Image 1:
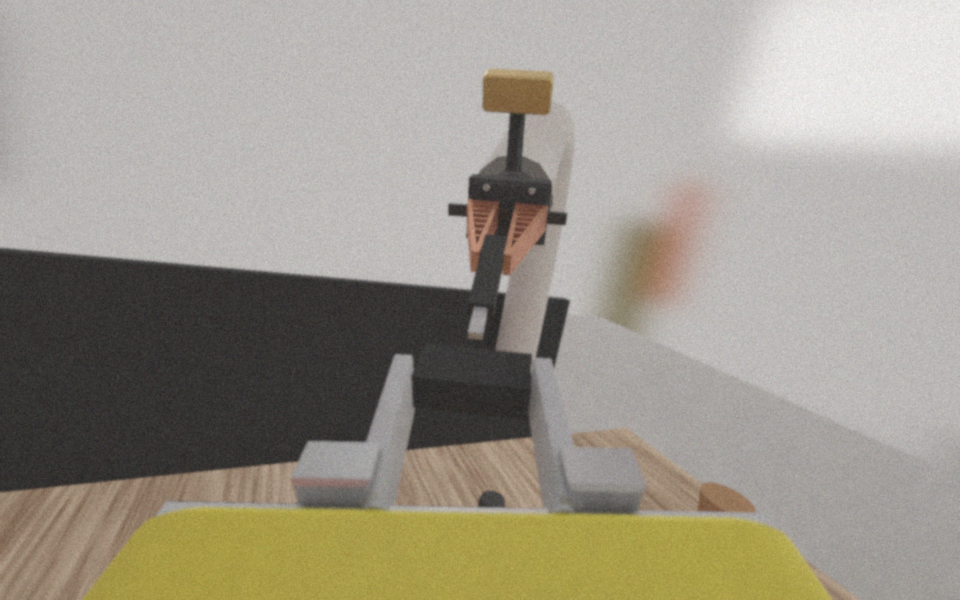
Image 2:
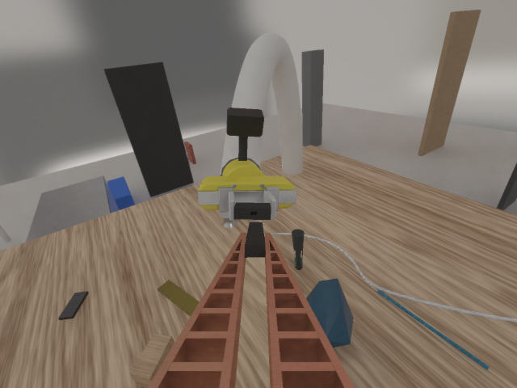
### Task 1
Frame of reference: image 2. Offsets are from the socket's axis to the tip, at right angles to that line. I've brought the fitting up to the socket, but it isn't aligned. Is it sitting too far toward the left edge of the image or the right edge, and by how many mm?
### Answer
The right edge, 2.6 mm
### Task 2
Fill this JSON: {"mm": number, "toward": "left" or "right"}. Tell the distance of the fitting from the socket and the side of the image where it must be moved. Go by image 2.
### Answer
{"mm": 2.6, "toward": "left"}
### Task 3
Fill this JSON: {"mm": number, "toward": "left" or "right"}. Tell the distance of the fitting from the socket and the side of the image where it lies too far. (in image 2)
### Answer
{"mm": 2.6, "toward": "right"}
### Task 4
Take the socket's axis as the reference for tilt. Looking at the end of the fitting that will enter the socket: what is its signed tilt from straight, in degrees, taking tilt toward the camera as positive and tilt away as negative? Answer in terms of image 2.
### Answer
-8°
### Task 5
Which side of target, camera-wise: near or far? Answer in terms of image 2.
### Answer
Far.
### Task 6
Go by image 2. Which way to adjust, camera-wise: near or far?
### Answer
Near.
